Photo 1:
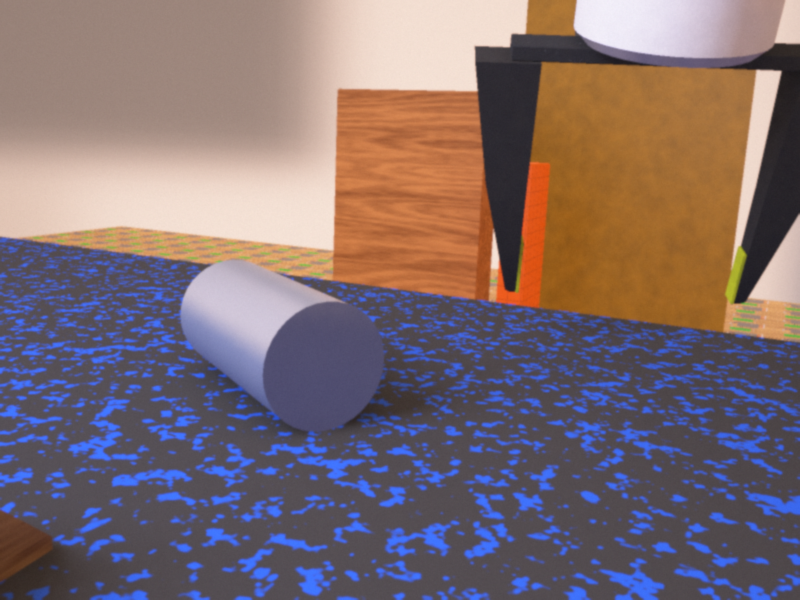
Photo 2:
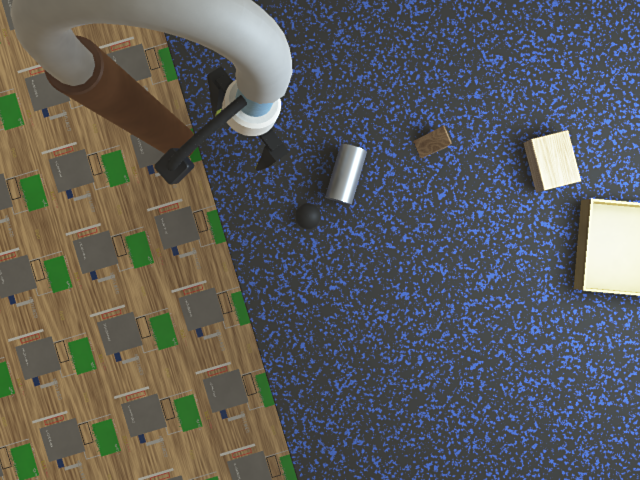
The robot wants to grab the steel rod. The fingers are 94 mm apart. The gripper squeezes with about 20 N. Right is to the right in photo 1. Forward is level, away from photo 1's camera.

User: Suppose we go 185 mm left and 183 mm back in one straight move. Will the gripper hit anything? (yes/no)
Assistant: yes
